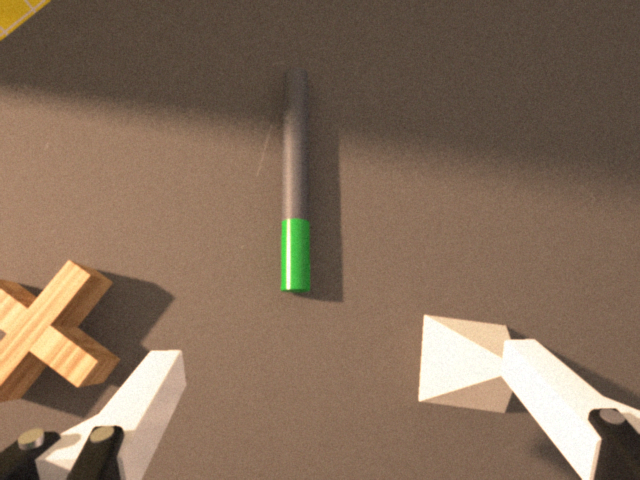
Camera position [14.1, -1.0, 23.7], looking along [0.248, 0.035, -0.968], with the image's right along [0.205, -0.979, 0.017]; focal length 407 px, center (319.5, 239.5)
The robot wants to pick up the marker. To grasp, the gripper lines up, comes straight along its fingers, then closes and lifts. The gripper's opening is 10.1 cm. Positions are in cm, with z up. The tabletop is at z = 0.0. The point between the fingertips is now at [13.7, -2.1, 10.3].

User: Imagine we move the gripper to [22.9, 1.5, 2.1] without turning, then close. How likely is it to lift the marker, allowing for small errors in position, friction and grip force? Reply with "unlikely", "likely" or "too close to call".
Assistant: unlikely
